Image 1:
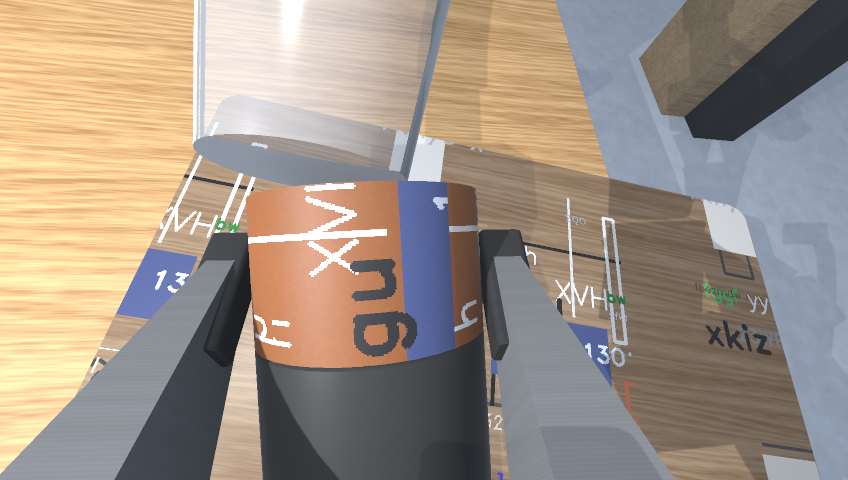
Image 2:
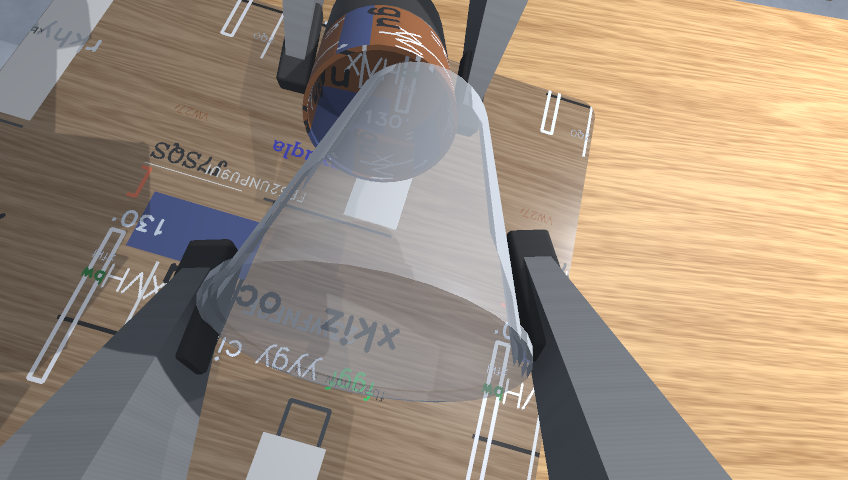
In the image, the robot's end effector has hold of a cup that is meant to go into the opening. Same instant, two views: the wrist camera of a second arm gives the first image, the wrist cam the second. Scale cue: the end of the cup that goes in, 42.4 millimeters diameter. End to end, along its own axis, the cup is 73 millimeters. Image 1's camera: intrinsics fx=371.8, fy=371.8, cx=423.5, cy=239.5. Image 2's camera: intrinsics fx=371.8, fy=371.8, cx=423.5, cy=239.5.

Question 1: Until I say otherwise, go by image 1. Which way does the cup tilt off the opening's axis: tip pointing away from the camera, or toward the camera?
Toward
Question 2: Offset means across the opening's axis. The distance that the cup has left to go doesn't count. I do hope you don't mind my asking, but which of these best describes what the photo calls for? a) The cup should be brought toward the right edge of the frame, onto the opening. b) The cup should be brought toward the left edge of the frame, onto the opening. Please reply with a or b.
a
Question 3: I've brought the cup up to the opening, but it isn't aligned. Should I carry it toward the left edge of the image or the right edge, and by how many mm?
The right edge, 12 mm
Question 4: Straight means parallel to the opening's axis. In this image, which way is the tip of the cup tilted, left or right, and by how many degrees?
Left, 10.0 degrees
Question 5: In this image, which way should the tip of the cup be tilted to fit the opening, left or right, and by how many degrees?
Right, 10.0 degrees
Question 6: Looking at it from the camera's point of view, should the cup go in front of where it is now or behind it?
behind
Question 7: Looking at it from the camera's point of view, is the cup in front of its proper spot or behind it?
front
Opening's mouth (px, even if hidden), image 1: [366, 197]
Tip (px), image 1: [308, 171]
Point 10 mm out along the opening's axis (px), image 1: [363, 153]
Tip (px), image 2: [420, 128]
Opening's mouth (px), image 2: [381, 124]
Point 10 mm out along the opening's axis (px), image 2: [380, 142]
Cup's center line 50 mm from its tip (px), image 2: [388, 258]
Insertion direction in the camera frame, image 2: [-0.04, -0.77, 0.64]
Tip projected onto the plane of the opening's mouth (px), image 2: [419, 118]
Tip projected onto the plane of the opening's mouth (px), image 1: [310, 197]
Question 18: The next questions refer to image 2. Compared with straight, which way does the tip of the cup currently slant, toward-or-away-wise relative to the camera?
Toward the camera
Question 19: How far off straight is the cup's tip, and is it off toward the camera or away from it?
2.8°, toward the camera
